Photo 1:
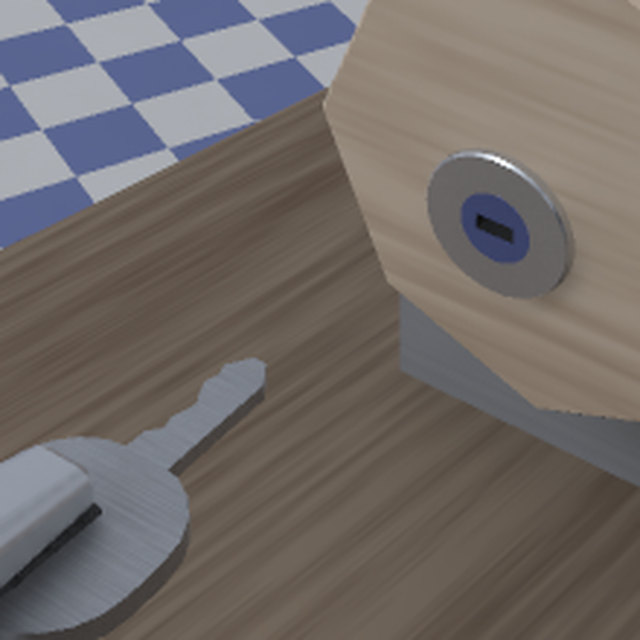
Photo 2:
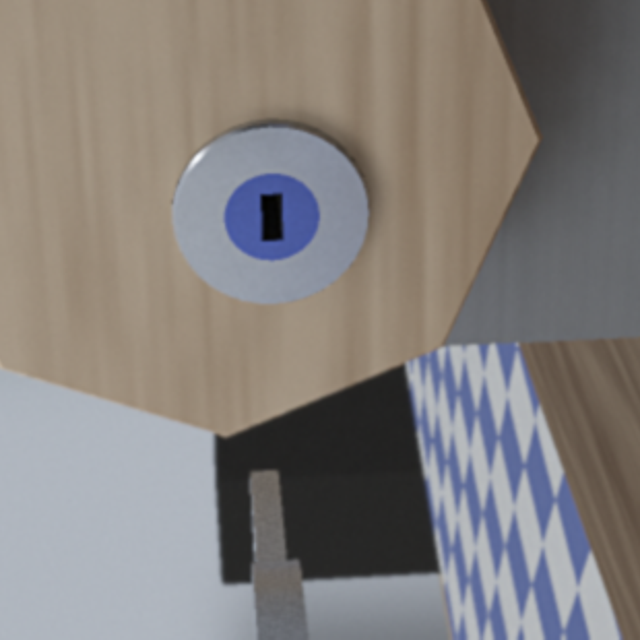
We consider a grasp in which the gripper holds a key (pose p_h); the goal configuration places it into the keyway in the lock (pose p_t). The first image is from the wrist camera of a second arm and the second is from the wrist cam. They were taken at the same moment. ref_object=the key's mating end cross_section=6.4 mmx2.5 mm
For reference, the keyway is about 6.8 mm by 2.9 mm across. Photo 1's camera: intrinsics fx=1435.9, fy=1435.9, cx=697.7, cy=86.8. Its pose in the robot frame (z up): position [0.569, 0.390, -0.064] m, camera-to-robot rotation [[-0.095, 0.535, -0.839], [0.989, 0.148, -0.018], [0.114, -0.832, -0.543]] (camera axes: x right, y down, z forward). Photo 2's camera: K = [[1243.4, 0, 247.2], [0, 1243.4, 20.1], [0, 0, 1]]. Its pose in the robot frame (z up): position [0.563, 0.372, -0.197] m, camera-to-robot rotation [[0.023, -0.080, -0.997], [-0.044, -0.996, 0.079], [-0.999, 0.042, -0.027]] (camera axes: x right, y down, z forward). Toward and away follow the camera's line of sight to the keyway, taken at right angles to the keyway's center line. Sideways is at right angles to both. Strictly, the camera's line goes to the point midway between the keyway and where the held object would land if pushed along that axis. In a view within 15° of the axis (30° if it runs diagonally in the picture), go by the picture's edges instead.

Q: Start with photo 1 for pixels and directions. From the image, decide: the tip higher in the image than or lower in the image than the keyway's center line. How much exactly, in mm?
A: higher, 7.3 mm

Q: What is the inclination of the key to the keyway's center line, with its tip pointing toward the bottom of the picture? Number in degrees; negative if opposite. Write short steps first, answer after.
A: Tip at [260, 367]
20 mm back along its center line: [142, 469]
If it were straight, that would be at [142, 469]
The difference has a component of 0.0 px toward the top of the picture
At about 8.6 px/mm, that's 0.0 / 8.6 = 0.0 mm
Its tail end leans asin(0.0 / 20) = 0° that way
=> 0

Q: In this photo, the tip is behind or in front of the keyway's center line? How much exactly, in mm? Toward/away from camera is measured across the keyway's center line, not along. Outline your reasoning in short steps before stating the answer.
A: Photo 1: tip at [260, 367], keyway at [494, 228]
Photo 2: tip at [263, 479], keyway at [272, 217]
Let g be the gap along the axis, d the offset away from photo 1's camera, and s the offset downward in photo 1
s ≈ -7.3 mm
In photo 1 it looks 33.4 mm out along the axis: 0.75 g + 0.66 d + 0.01 s = 33.4
In photo 2 it looks -4.0 mm across the axis (right is positive): 0.77 d + 0.64 s = -4.0
Solving: g = 43.9 mm, d = 0.9 mm
=> behind, 0.9 mm

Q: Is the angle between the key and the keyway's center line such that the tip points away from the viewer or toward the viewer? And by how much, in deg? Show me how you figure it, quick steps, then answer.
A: If it were straight, the key would be seen about 59° from end-on
It's seen about 59° from end-on
Its tail end leans 59 - 59 = 0°
=> 0°
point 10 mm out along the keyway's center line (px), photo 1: [456, 264]
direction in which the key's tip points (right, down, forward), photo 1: [0.45, -0.44, 0.77]
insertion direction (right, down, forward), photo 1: [0.45, -0.44, 0.77]
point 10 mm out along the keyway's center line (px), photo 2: [276, 253]
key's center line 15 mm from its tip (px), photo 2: [272, 592]
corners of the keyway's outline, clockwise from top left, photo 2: [260, 193], [282, 192], [283, 240], [261, 241]
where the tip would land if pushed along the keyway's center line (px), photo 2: [246, 263]
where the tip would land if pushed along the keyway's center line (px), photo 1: [459, 195]
